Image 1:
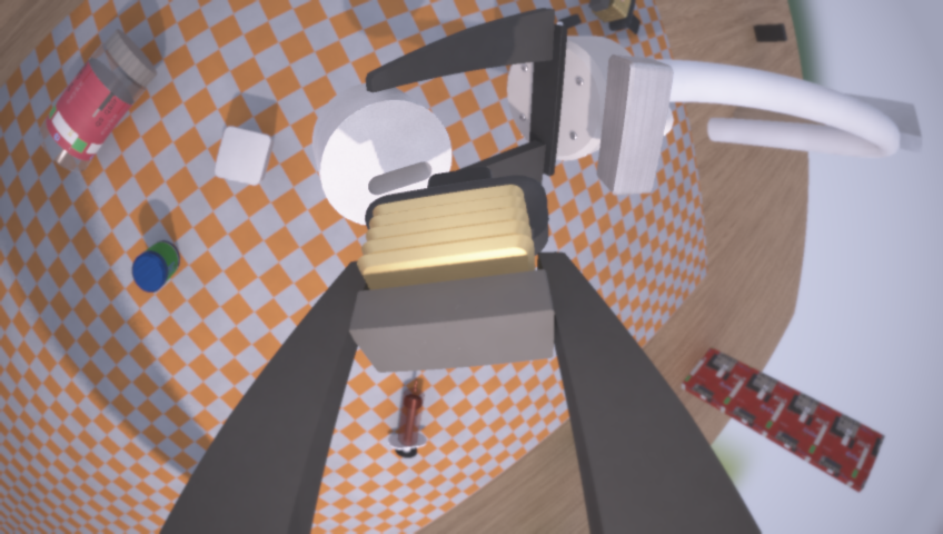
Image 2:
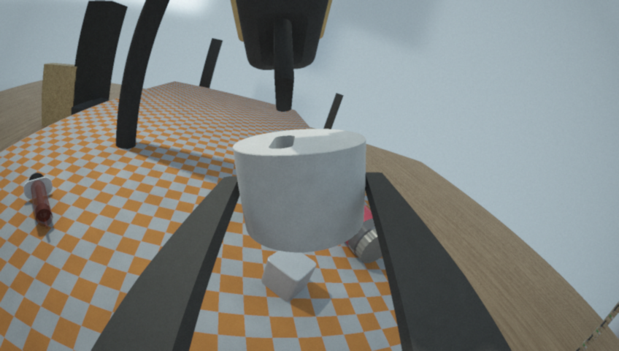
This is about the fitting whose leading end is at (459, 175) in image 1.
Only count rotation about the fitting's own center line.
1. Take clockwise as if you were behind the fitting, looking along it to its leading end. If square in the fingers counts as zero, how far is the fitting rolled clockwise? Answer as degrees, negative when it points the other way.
-6.6

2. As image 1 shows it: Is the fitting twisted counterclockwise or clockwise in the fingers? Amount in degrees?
counterclockwise, 6.6°

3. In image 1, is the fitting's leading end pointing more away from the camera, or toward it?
away
